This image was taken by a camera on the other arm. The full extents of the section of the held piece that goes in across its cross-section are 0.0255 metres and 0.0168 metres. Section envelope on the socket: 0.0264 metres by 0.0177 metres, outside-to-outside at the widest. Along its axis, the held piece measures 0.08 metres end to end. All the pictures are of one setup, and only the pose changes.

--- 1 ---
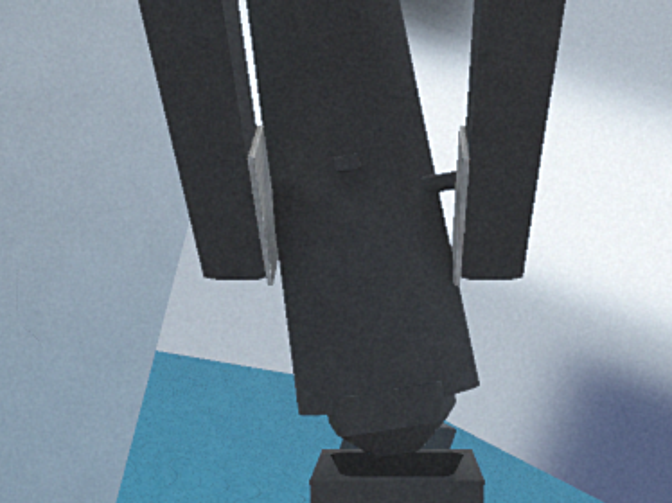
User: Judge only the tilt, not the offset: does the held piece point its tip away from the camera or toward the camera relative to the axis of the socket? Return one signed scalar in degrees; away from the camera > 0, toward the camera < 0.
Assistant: 0

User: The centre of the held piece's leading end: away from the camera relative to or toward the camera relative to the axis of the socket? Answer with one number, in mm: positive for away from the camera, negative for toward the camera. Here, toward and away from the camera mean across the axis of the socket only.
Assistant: 0.4
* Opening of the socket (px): [397, 463]
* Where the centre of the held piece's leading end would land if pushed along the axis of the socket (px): [397, 463]

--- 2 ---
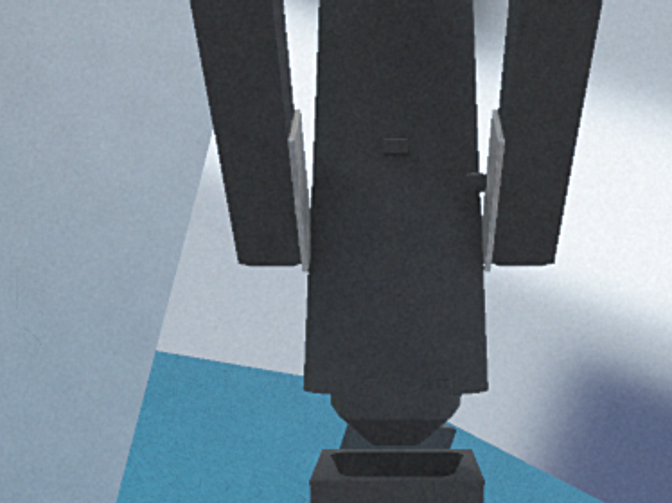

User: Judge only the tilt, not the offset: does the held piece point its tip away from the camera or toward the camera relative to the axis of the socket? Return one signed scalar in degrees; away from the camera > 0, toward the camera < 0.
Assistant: 0

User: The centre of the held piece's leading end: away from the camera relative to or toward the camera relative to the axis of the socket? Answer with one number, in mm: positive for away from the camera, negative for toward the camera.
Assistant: -0.3
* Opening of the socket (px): [397, 463]
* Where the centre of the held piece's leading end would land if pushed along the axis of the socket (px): [395, 464]
